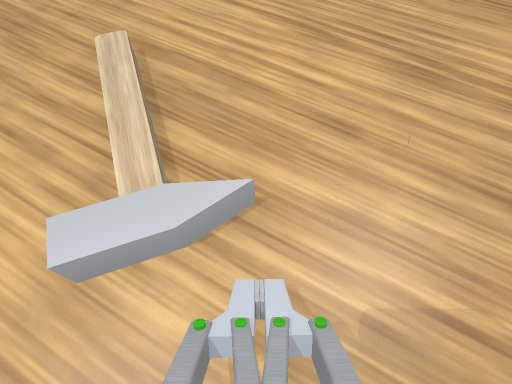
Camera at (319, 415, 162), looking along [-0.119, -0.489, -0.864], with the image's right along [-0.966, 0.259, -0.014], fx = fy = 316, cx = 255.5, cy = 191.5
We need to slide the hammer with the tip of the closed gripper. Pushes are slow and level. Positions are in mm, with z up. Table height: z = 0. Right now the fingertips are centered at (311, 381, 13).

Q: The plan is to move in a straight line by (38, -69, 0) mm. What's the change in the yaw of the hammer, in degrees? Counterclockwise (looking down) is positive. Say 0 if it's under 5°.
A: 37

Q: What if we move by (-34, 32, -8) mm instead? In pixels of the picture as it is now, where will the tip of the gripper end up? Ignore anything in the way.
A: (350, 341)

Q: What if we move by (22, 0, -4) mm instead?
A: (213, 303)
